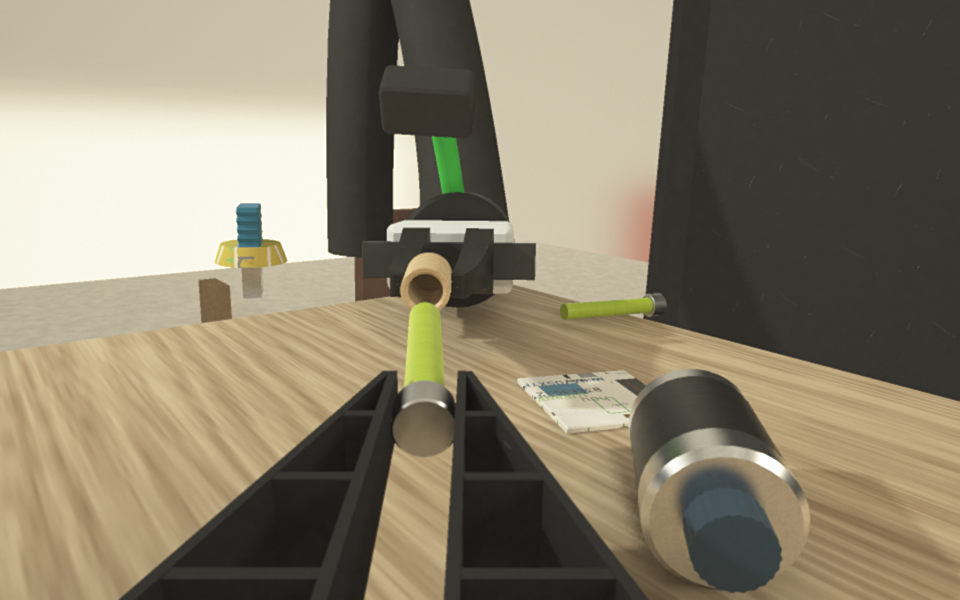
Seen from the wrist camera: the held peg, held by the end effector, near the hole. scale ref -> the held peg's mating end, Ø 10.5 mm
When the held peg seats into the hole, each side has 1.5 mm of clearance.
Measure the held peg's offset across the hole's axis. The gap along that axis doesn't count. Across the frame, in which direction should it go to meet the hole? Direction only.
left
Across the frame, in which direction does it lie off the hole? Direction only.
right
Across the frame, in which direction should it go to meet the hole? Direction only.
left
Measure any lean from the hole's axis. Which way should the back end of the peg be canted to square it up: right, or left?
It should be canted left.
